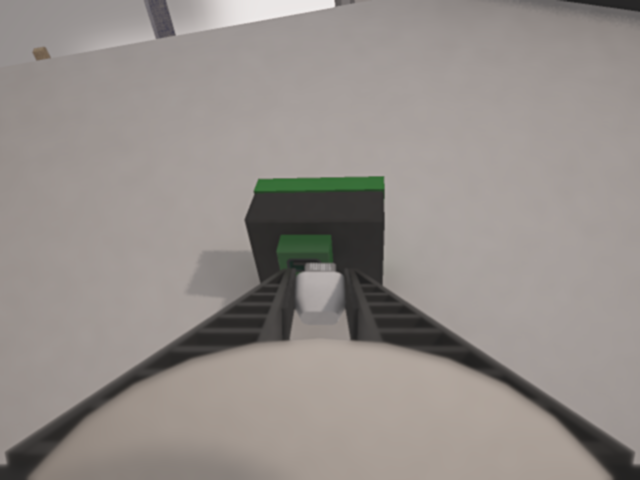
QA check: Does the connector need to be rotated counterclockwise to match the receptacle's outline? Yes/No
Yes
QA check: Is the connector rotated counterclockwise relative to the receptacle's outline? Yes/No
No
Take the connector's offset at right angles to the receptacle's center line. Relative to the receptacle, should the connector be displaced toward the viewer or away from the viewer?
Away from the viewer
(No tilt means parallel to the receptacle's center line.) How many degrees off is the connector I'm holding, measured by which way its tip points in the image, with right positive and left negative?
-4.5°
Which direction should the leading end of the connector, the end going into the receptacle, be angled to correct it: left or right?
right
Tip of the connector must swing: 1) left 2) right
2
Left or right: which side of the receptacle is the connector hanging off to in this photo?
right
